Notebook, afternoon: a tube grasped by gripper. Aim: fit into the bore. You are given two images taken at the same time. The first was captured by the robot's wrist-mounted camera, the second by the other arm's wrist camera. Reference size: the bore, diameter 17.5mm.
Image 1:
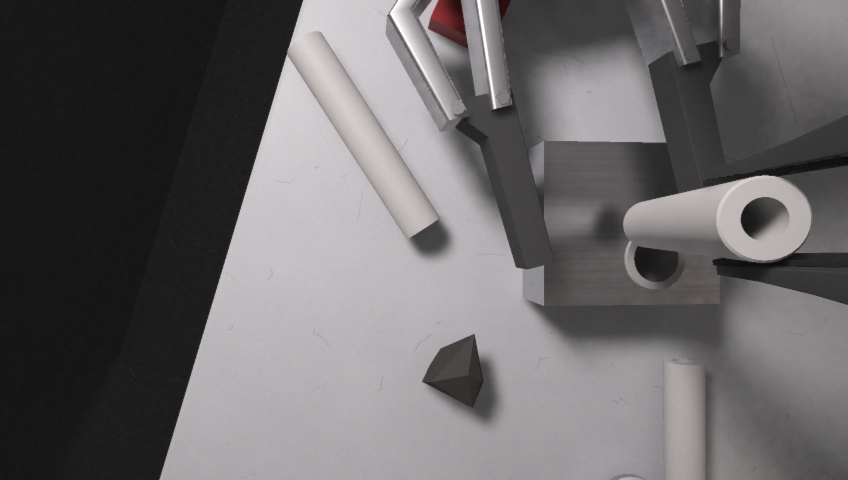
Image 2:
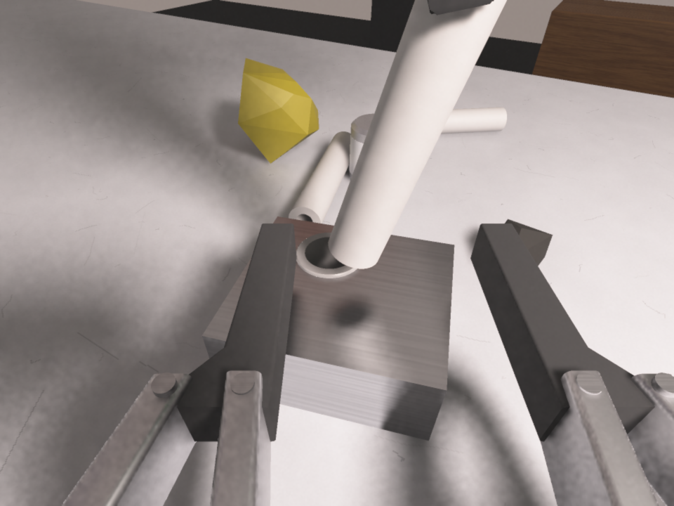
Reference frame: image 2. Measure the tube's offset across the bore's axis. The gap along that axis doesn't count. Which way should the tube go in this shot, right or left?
It should go left.
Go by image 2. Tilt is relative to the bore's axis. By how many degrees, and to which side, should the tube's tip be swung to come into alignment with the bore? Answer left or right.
15 degrees, right
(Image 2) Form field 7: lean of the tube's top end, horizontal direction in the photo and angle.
Right, 15°
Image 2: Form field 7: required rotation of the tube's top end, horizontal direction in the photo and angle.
Left, 15°
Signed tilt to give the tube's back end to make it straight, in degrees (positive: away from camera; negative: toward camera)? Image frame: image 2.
+3°
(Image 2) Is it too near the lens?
Yes
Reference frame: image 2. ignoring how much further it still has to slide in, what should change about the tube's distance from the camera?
make it farther
